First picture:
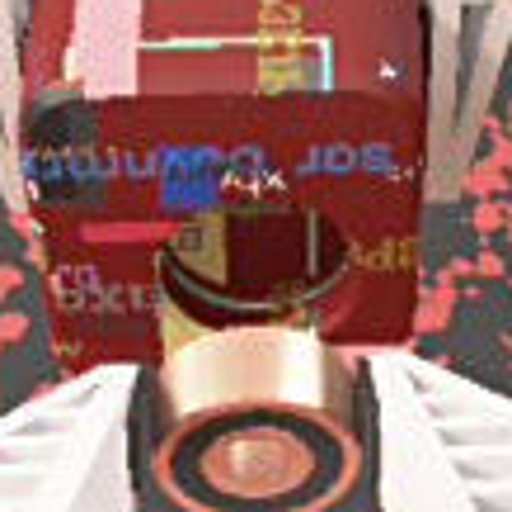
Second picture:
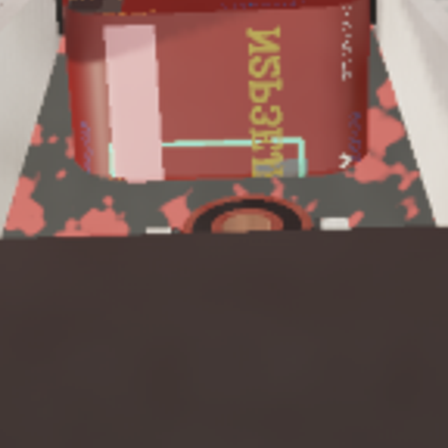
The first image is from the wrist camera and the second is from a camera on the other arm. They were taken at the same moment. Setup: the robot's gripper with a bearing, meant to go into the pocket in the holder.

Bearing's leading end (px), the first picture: (254, 394)
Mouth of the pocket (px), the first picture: (256, 277)
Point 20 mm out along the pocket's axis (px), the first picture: (254, 429)
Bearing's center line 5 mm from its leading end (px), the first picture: (255, 436)
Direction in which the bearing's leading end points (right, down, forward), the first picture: [0.00, -0.82, 0.57]
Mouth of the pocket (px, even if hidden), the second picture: (241, 105)
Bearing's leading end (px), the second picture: (246, 226)
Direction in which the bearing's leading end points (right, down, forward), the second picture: [-0.08, -0.92, -0.37]
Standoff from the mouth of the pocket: 18.2 mm
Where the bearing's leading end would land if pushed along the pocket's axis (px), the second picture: (242, 113)
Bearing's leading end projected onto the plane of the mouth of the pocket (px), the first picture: (256, 257)

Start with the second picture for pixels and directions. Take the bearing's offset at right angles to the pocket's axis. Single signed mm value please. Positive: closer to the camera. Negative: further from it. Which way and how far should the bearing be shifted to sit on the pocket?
-2.9

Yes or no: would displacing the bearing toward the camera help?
No

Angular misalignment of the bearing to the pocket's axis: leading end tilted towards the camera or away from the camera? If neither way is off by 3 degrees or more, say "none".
none
